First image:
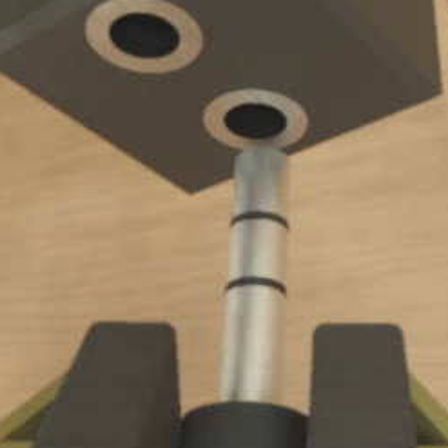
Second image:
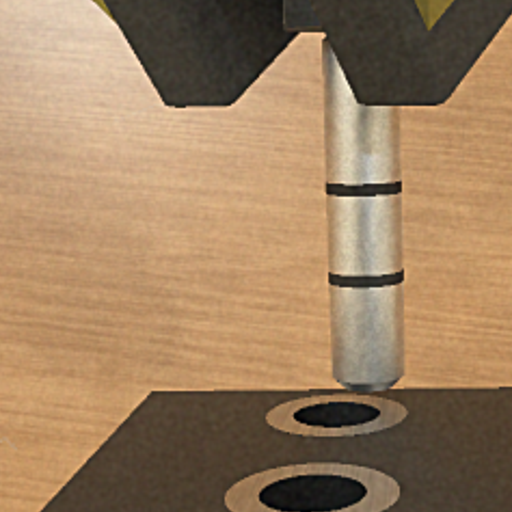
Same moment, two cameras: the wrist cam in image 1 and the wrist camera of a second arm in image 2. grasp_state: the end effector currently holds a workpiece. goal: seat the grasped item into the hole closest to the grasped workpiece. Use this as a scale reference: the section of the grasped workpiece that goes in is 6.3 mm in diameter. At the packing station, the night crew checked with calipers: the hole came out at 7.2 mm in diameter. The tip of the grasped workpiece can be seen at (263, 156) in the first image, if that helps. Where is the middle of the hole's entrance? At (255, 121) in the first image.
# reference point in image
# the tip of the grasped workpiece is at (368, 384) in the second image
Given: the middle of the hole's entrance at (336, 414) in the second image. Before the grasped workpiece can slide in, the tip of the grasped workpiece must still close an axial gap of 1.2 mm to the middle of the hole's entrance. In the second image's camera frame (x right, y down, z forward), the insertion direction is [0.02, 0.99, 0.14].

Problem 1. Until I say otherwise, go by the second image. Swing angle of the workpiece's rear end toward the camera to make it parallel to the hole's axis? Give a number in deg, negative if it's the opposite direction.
0
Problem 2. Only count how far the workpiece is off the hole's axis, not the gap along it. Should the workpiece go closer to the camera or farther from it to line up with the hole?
Closer
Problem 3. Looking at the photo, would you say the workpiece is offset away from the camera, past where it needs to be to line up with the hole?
Yes
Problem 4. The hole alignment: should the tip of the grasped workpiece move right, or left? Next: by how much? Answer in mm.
2.7 mm left
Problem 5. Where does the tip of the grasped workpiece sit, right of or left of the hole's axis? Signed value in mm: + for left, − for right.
-2.7
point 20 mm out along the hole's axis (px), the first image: (244, 288)
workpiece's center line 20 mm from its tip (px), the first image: (254, 322)
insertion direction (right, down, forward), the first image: [0.02, -0.77, 0.64]
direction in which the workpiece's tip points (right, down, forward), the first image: [0.02, -0.77, 0.64]
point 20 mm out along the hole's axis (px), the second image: (329, 170)
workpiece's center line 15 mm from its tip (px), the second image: (364, 210)
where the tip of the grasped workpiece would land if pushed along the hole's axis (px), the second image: (369, 398)
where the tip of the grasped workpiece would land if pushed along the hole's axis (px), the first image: (264, 147)
